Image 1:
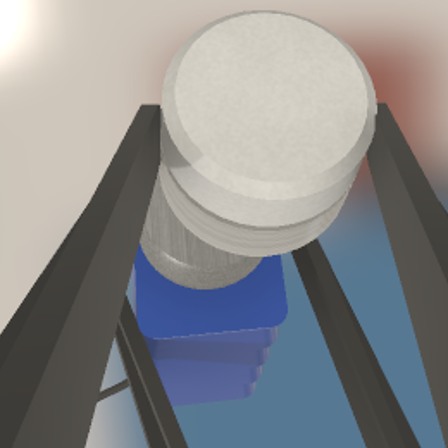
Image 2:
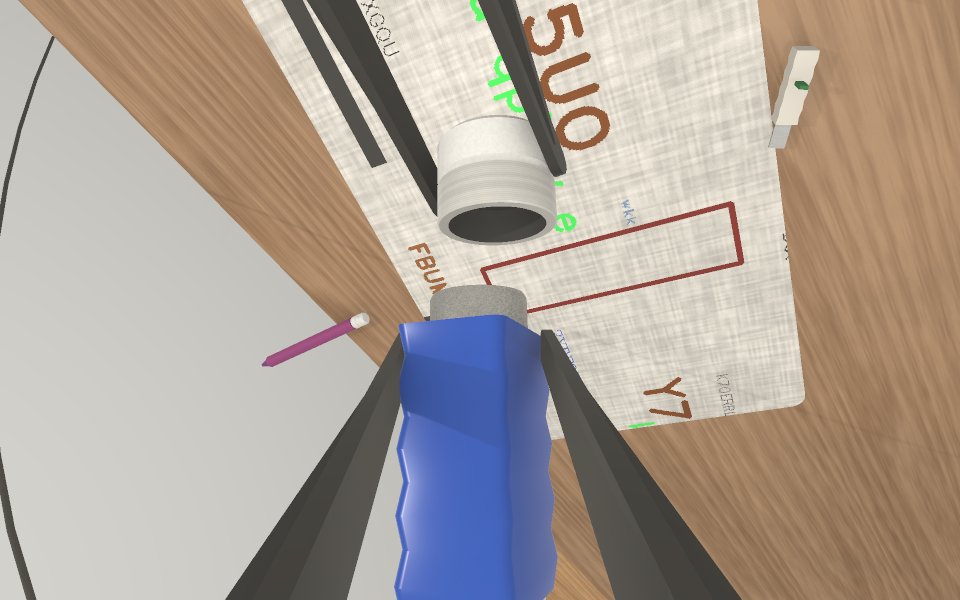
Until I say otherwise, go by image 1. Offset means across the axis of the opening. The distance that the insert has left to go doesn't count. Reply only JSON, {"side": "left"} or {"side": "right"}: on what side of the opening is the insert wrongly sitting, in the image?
{"side": "left"}
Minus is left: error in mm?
-7 mm
